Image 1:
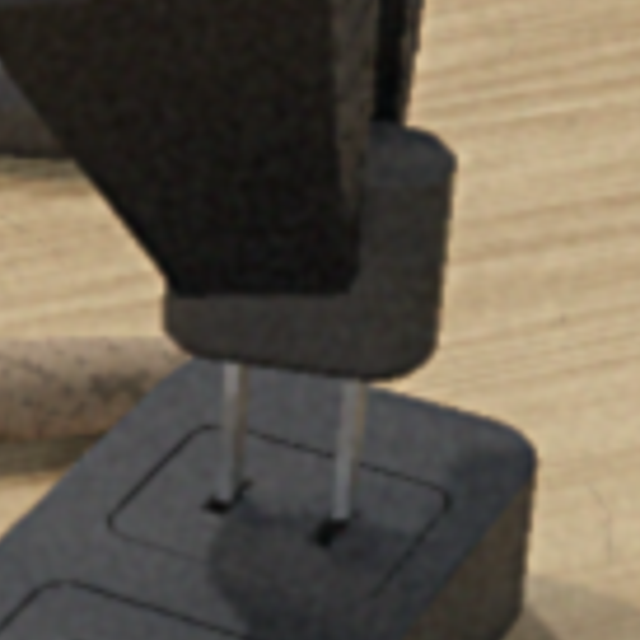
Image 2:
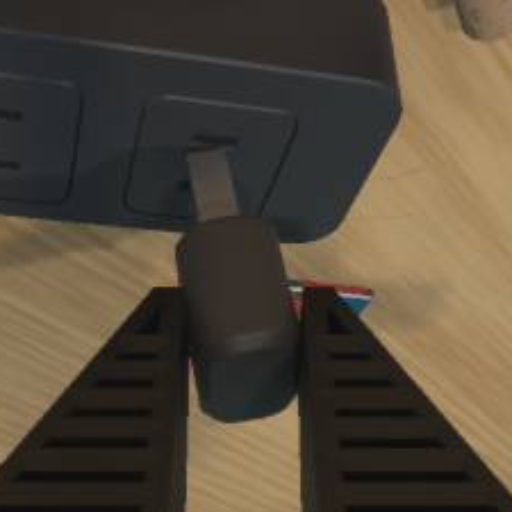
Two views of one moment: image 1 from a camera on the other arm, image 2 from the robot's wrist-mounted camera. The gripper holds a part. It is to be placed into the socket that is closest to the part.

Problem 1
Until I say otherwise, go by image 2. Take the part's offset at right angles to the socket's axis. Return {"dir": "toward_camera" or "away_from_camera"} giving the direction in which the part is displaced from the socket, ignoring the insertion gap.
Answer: {"dir": "away_from_camera"}

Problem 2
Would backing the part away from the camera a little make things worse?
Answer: Yes

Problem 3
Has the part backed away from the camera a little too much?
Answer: Yes

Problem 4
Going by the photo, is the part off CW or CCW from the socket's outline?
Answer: It's off 13° CCW.

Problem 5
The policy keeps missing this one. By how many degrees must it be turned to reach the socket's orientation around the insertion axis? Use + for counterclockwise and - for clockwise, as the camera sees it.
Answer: -13°

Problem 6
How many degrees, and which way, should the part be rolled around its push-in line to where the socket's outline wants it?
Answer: 13° clockwise.

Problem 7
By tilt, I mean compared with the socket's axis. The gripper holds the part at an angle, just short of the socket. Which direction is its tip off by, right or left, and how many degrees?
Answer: Left, 8 degrees

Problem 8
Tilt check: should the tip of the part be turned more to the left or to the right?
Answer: right

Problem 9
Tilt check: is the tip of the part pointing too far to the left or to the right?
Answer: left
